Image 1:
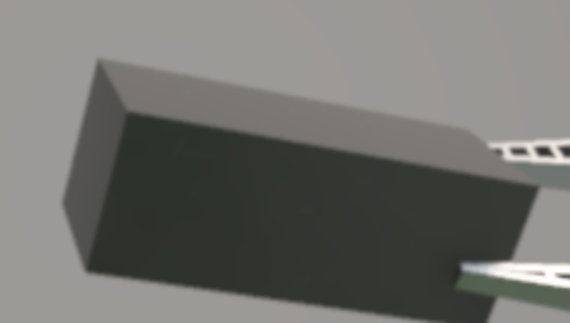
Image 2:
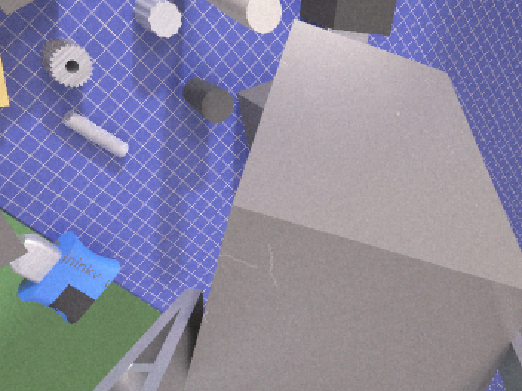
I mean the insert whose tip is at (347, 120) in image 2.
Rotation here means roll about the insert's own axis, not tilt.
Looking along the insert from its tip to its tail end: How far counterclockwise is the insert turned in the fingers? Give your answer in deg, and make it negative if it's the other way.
17
